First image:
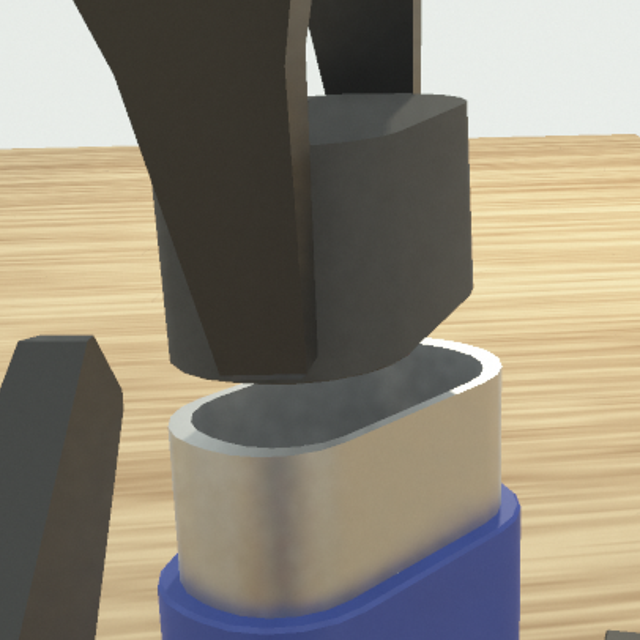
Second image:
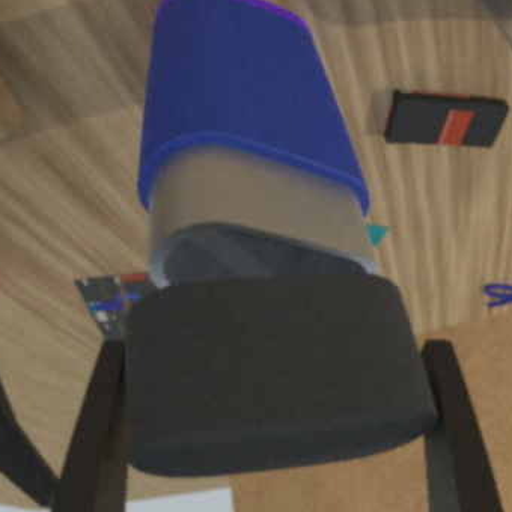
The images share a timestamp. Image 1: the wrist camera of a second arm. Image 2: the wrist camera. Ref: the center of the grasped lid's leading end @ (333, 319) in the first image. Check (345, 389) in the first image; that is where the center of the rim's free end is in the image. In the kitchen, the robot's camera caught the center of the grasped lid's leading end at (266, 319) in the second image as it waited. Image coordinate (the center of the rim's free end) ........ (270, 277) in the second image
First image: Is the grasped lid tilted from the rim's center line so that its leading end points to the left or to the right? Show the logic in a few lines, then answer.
Leading end at (333, 319)
20 mm back along its center line: (324, 180)
If it were straight, that would be at (328, 181)
The difference has a component of 4.0 px to the left
At about 7.28 px/mm, that's 4.0 / 7.28 = 0.5 mm
Its back end leans asin(0.5 / 20) = 1° that way, so its leading end points to the right
=> right

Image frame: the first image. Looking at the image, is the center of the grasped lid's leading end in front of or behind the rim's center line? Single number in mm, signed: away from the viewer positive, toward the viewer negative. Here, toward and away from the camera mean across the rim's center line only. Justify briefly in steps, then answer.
The first image: leading end at (333, 319), rim at (345, 389)
The second image: leading end at (266, 319), rim at (270, 277)
Let g be the gap along the axis, d the offset away from the first image's camera, and s the offset to the right in the first image
s ≈ -1.3 mm
In the first image it looks 10.1 mm out along the axis: 0.94 g + 0.33 d = 10.1
In the second image it looks -2.2 mm across the axis (right is positive): 0.98 d + 0.18 s = -2.2
Solving: g = 11.4 mm, d = -2.0 mm
=> -2.0

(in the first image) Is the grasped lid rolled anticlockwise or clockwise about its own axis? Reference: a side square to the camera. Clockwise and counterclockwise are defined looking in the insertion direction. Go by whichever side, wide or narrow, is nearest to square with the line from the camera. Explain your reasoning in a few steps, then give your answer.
Across its leading end, its midline runs from (229, 315) to (442, 324)
Square to the camera, that would run from (218, 326) to (446, 313)
So it's rolled about 21° clockwise
=> clockwise

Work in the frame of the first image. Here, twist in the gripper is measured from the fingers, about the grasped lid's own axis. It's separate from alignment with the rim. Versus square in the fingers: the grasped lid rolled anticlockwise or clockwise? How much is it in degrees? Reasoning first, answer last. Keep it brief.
Across its leading end, its midline runs from (229, 315) to (442, 324)
Square in the fingers, that would run from (224, 318) to (444, 321)
So it's rolled about 6° clockwise
=> 6 degrees clockwise

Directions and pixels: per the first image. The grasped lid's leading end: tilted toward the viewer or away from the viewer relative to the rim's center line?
toward

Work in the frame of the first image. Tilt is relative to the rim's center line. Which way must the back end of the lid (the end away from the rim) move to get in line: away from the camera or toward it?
Toward it

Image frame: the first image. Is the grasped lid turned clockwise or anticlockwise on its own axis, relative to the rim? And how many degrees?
23 degrees anticlockwise

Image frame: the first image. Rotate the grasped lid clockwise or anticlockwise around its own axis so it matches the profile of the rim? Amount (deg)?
23 degrees clockwise
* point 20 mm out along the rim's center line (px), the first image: (340, 257)
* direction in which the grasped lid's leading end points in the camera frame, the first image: [0.03, 0.96, 0.29]
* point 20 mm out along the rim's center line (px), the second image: (282, 356)
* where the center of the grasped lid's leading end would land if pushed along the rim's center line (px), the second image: (260, 276)
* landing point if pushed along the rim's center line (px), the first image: (336, 394)

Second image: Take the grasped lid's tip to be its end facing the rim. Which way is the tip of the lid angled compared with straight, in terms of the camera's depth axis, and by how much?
Away from the camera, 2°

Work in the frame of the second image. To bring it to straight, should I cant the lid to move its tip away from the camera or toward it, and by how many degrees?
Tip toward the camera, 2°
